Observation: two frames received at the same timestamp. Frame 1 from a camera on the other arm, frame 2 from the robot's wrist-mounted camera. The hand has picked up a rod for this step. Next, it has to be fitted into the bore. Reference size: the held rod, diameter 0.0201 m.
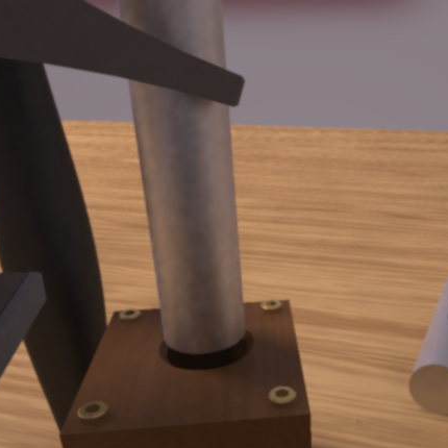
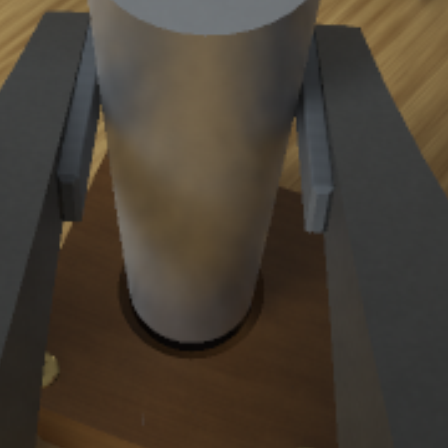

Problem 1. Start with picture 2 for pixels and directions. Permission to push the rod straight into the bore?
Yes. It's lined up and straight, so slide it straight in.
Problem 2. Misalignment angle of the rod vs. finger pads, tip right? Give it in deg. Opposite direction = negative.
0
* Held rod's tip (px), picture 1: x=205, y=332
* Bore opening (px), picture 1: x=206, y=344
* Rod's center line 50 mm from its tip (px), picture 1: x=183, y=129
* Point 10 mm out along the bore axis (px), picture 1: x=203, y=309
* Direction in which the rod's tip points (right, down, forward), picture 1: [0.02, 0.91, 0.41]
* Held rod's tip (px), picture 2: x=191, y=282
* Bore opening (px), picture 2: x=191, y=288
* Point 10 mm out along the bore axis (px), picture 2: x=191, y=268
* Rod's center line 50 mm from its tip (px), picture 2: x=197, y=138
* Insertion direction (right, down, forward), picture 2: [-0.10, 0.58, 0.81]
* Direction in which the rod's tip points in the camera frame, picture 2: [-0.10, 0.58, 0.81]
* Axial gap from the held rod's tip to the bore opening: 3.4 mm
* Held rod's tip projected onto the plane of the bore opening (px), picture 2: x=191, y=289
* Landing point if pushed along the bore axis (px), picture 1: x=206, y=344
